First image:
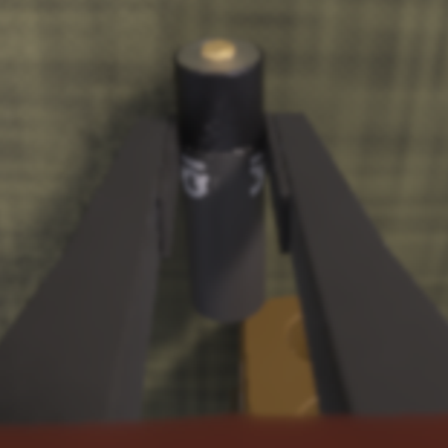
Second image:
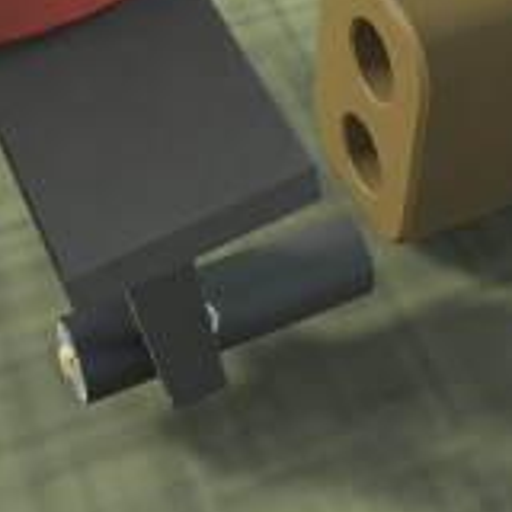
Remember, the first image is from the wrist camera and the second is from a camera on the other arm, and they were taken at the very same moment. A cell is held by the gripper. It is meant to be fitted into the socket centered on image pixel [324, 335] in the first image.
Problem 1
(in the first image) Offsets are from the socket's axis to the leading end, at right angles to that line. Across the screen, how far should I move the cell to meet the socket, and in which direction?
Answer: 18.8 mm to the right
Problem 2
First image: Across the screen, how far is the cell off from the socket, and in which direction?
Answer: 18.8 mm to the left
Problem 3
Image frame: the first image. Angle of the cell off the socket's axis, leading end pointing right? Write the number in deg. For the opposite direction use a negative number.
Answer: 1
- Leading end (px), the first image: (227, 298)
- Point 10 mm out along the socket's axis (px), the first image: (327, 298)
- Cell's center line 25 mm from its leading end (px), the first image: (223, 188)
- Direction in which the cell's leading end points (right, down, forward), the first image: [0.02, 0.90, 0.44]
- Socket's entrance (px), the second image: (360, 154)
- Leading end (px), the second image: (355, 253)
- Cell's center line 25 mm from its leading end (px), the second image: (218, 305)
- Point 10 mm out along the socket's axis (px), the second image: (310, 171)
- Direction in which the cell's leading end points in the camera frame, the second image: [0.89, -0.29, 0.36]
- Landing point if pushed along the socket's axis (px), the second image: (411, 233)
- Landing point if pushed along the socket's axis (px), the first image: (229, 336)
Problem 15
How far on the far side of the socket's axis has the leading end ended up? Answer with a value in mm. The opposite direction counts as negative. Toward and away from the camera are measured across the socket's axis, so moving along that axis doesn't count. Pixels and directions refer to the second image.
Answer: -10.4
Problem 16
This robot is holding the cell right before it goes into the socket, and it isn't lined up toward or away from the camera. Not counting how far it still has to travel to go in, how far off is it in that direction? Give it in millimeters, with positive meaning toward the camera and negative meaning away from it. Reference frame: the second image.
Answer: +10.4 mm
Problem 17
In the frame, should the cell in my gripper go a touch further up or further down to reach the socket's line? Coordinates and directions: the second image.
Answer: up
